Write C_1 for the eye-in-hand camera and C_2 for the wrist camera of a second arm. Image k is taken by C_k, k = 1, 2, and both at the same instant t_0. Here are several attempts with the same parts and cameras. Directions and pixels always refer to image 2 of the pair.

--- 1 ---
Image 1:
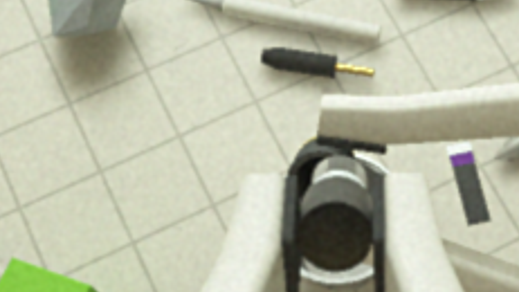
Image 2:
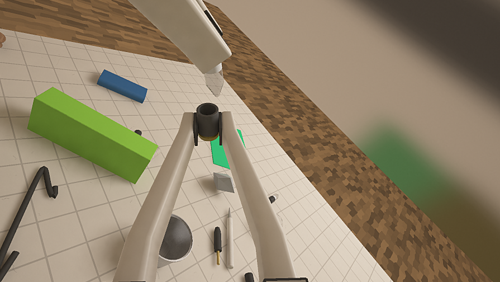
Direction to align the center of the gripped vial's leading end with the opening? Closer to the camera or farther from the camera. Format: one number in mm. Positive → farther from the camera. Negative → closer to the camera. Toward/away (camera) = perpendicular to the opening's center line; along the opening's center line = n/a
4

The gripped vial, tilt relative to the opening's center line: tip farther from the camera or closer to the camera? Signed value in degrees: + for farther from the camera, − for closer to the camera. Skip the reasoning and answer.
2
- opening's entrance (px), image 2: (207, 109)
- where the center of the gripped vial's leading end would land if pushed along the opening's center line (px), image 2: (217, 113)

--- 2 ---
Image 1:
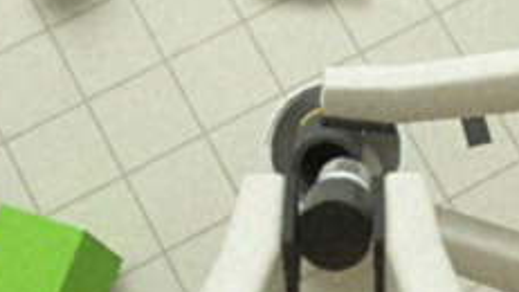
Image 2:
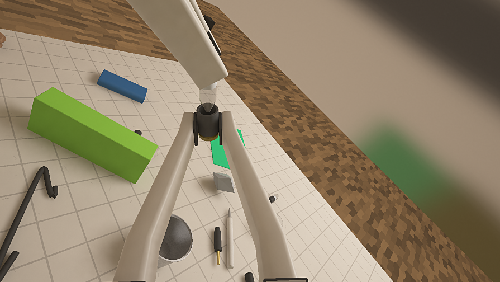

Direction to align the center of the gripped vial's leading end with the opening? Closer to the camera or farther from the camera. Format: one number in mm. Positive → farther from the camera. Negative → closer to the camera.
4

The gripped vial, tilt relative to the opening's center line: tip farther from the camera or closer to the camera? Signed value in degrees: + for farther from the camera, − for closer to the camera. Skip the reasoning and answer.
-2
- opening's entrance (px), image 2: (207, 109)
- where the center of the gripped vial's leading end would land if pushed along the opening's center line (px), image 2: (208, 113)

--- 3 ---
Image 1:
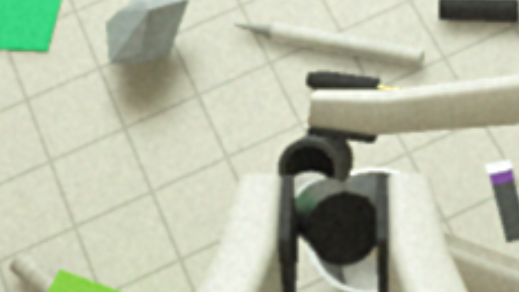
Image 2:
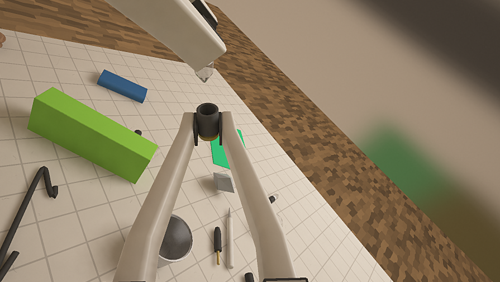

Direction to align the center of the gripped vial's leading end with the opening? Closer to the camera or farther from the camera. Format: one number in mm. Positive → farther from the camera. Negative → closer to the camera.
2

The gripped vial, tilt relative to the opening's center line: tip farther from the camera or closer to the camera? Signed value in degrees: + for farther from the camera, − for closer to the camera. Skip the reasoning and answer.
20
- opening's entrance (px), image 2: (207, 109)
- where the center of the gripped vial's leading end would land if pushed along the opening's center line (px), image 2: (206, 111)

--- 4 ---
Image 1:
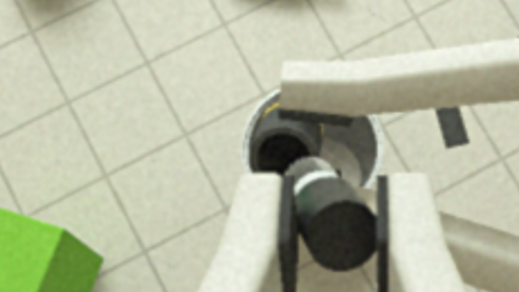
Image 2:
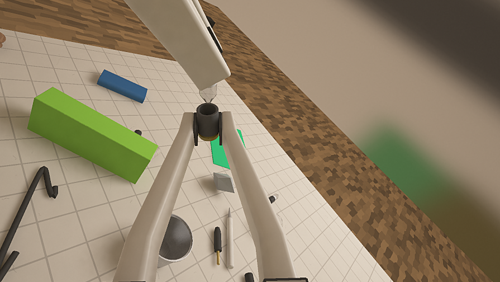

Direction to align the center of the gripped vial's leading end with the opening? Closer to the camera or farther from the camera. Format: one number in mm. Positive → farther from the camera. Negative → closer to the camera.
4

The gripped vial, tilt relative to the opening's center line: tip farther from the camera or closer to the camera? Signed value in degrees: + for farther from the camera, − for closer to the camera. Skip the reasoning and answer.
14
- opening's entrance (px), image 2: (207, 109)
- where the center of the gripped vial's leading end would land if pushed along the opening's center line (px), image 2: (208, 113)
